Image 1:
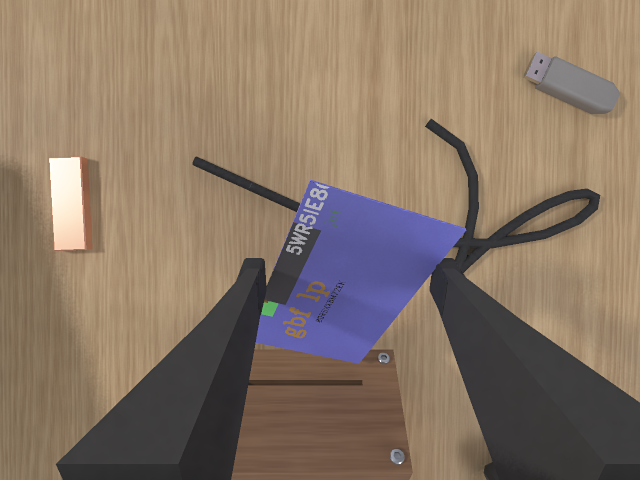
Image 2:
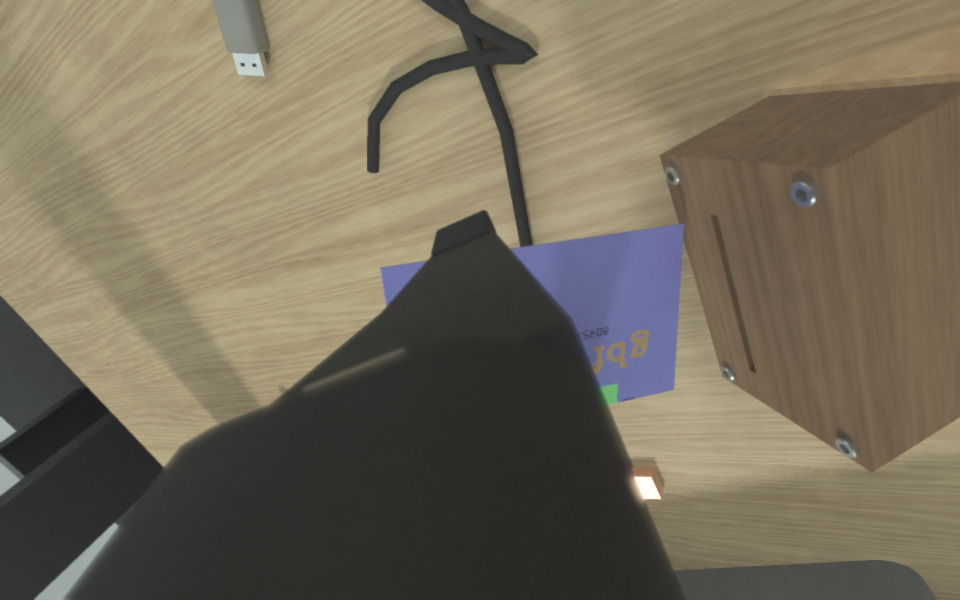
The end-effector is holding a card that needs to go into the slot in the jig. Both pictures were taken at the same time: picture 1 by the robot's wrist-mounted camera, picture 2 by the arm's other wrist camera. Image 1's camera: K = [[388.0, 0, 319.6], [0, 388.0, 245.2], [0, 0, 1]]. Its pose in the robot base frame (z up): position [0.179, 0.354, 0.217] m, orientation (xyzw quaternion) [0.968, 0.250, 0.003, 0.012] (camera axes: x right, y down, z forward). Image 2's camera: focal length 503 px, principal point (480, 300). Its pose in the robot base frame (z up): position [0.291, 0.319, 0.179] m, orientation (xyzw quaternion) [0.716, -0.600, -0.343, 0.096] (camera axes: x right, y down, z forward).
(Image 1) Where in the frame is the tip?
(303, 351)

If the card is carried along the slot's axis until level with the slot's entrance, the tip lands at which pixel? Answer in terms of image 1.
(304, 368)

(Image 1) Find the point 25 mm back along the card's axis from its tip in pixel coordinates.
(323, 319)

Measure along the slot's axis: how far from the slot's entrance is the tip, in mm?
14.1 mm

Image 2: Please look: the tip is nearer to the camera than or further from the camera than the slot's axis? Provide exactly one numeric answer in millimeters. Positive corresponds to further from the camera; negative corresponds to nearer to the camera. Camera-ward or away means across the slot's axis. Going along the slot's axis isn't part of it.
5.2

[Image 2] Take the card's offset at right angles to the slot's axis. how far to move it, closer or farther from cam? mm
closer, 5.2 mm

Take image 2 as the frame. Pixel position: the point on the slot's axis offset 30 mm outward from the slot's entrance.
(648, 349)

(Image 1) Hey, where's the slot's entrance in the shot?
(301, 382)

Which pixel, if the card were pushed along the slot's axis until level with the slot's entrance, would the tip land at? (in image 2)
(716, 289)

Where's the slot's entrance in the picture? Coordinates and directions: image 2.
(734, 299)

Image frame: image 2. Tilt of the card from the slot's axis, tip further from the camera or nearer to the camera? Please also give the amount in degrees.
12° further

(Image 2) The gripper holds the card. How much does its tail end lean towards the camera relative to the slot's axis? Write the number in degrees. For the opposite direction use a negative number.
12

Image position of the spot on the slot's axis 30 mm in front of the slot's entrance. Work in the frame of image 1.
(299, 346)

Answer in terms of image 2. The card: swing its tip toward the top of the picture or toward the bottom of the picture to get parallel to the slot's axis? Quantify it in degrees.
17° up

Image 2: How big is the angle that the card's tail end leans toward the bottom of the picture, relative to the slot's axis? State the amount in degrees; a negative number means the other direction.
-17

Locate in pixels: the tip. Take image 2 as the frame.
(678, 311)

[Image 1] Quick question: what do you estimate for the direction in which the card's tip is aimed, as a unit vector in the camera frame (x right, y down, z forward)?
[-0.35, 0.70, 0.63]

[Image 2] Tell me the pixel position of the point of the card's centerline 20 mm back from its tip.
(618, 322)

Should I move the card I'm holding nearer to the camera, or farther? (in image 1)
I should move it nearer.

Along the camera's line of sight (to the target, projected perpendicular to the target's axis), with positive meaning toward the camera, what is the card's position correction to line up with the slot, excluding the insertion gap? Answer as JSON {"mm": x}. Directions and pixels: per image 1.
{"mm": 7.1}

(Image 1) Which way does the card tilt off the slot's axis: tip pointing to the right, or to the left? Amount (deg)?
20° left

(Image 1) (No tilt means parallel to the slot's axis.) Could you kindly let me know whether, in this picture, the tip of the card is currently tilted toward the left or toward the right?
The tip is tilted toward the left.
